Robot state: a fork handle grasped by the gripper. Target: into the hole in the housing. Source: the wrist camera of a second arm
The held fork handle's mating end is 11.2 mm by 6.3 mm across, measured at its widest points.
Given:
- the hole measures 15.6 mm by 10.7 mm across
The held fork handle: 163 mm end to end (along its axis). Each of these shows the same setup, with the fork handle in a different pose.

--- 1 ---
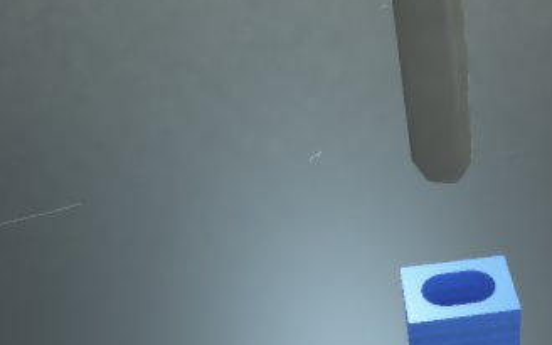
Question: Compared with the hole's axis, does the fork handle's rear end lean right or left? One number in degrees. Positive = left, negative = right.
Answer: 1
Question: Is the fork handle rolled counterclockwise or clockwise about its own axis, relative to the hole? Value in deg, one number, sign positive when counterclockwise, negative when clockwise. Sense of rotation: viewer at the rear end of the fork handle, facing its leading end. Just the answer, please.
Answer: -23
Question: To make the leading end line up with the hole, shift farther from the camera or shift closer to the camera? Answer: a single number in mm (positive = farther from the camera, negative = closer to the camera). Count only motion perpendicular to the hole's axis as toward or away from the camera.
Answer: -0.4
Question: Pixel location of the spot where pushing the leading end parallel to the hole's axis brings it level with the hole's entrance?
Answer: (449, 287)

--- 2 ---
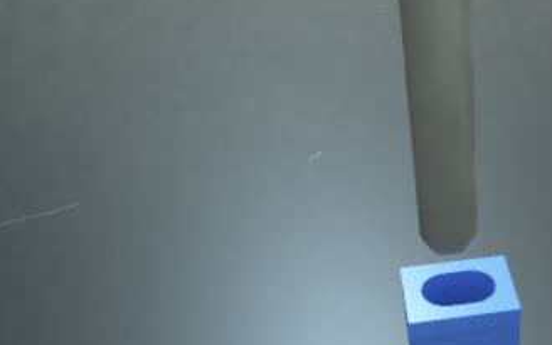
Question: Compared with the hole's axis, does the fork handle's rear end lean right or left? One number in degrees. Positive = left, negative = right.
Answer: 0
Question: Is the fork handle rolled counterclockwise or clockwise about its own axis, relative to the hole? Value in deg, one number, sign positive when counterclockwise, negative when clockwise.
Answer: 0
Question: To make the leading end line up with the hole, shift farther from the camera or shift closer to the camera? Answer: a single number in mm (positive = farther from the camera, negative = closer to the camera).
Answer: 1.3
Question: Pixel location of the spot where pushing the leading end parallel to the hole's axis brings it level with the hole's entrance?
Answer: (451, 292)

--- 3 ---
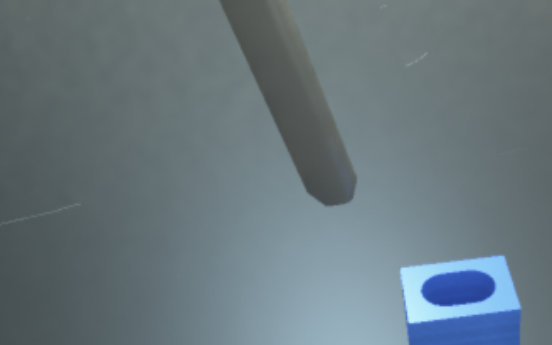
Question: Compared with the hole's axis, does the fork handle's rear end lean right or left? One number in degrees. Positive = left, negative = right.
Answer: 12
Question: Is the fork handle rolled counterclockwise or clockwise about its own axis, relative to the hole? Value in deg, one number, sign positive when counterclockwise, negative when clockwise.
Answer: -15
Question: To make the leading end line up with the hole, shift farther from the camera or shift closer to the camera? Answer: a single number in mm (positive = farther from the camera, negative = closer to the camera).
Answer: -18.6
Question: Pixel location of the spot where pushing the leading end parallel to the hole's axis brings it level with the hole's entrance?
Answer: (346, 245)

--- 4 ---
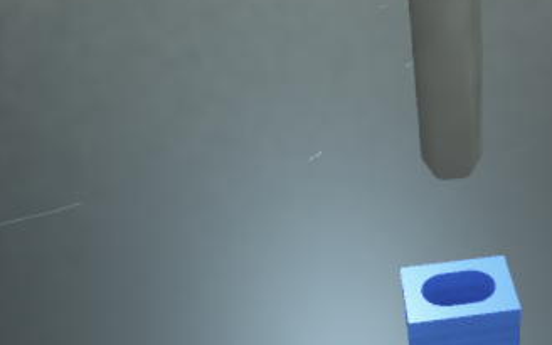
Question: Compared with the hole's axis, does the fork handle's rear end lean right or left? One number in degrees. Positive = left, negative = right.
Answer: 0
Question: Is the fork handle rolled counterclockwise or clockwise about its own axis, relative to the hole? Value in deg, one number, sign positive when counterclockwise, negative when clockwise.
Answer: -2
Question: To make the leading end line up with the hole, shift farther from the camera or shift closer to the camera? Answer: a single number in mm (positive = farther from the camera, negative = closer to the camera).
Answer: 0.0
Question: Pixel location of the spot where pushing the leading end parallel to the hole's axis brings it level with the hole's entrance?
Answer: (458, 287)

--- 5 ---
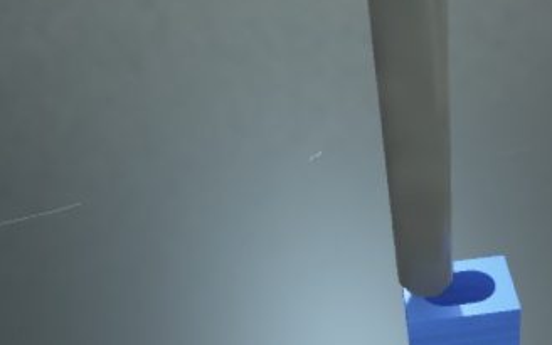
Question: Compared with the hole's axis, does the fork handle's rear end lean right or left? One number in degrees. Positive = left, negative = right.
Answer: -1
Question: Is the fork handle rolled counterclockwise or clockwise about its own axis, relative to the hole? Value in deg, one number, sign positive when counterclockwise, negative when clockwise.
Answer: -5
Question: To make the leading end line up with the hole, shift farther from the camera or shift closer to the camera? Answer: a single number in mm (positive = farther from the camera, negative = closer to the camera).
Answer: 0.6
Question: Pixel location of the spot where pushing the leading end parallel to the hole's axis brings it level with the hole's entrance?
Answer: (426, 291)

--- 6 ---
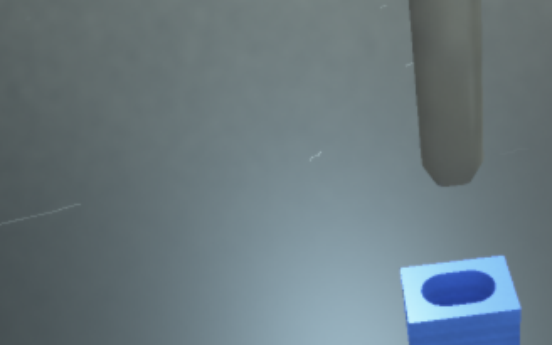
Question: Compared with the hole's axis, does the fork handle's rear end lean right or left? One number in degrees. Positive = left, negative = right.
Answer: 0
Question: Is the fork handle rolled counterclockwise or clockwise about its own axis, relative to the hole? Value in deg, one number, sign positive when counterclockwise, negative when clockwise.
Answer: 0
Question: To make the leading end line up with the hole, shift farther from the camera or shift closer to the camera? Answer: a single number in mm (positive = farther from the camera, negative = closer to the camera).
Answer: 0.0
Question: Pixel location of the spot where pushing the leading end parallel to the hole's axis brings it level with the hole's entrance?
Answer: (458, 287)
